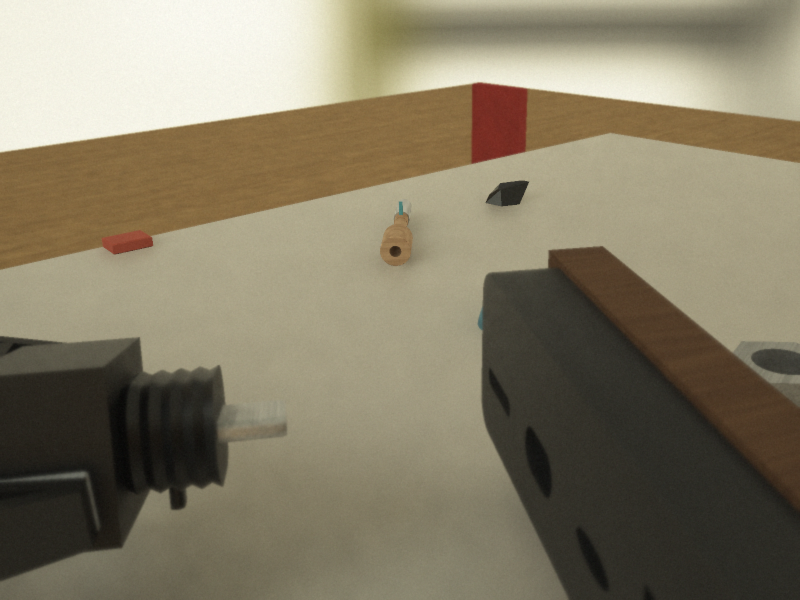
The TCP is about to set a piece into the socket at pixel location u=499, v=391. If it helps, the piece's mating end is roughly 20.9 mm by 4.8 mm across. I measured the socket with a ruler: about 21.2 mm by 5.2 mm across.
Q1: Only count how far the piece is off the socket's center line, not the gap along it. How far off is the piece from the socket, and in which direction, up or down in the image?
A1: 1.3 mm down
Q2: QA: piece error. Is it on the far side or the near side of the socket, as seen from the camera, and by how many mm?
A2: Near side, 12.1 mm
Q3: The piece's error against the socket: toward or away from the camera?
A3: Toward
